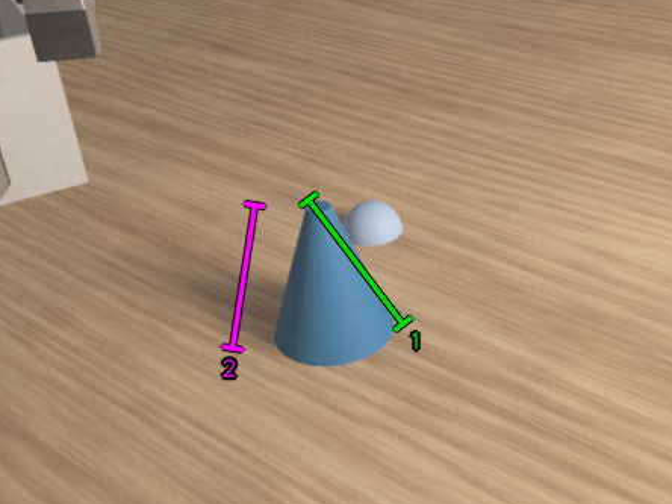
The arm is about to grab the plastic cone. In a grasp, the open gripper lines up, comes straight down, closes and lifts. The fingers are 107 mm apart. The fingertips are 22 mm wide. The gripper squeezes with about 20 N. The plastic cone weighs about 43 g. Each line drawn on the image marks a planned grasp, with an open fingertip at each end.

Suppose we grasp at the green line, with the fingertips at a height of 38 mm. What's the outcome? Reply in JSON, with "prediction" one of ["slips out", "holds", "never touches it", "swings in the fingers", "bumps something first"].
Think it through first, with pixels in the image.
Open fingertips: (308, 199) and (402, 324)
Way in: clear.
The fingers overlap it by 21 mm from their tips.
Width at the pads: 23 mm
Once gripped, the pads press on it about 20° from head-on.
Weight: about 43 g
Center of mass: (329, 293), 4 mm horizontally from the middle of where it's gripped
The pads can hold that.
Answer: {"prediction": "holds"}
